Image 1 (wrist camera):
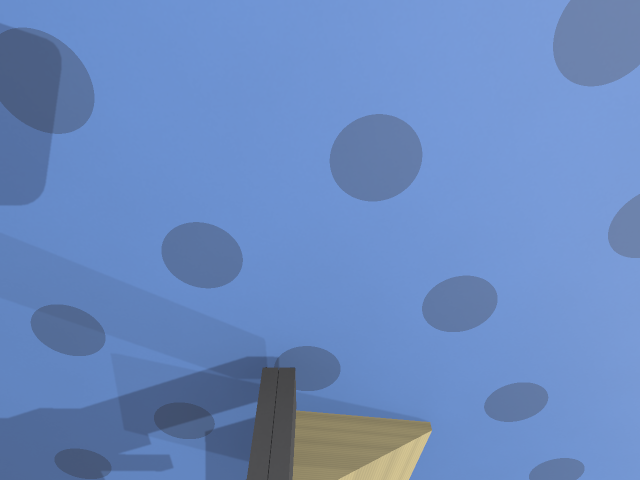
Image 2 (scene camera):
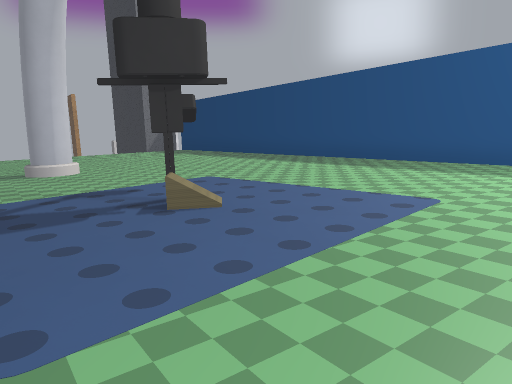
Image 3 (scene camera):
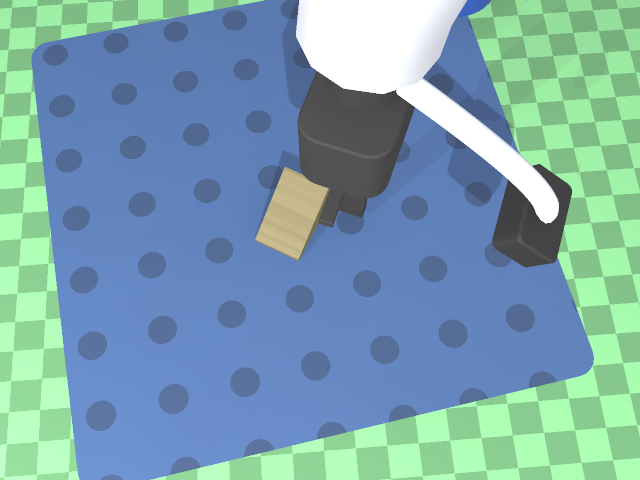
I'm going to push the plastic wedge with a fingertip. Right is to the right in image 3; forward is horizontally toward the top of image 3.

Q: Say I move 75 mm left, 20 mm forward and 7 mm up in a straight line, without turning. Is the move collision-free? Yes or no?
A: No
